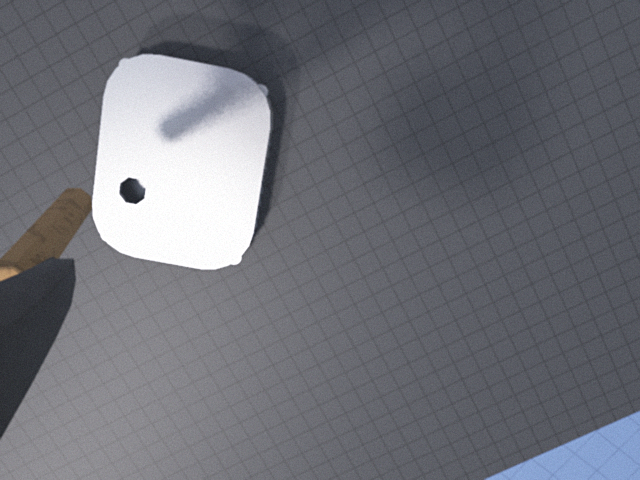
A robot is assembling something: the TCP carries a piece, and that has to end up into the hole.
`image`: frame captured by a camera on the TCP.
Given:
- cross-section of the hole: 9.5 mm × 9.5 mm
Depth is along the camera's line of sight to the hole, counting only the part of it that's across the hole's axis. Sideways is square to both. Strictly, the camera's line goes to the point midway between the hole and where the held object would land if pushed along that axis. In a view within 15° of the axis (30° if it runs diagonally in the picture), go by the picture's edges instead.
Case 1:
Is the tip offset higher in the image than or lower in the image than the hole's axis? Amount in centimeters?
0.33 cm higher
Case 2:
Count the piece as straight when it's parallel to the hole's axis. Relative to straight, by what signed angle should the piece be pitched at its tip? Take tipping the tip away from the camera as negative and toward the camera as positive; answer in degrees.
+8°
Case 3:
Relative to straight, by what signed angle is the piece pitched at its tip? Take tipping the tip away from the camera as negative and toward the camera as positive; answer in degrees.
-8°
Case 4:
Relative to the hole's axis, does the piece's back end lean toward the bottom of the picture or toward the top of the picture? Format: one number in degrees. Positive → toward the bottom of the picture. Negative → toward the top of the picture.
+10
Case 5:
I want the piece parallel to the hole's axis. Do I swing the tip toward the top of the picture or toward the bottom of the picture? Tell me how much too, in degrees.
10° down
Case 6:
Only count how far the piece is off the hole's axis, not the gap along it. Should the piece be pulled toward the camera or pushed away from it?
pushed
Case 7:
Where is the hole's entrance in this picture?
[132, 191]
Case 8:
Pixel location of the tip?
[75, 202]
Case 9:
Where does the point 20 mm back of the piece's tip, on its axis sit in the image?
[58, 224]
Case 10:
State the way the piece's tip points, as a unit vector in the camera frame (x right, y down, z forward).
[-0.19, -0.32, 0.93]
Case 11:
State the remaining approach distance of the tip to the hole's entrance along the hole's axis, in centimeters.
4.72 cm
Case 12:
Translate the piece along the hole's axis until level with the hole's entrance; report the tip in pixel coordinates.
[131, 180]
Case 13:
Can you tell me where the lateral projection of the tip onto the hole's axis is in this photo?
[77, 215]
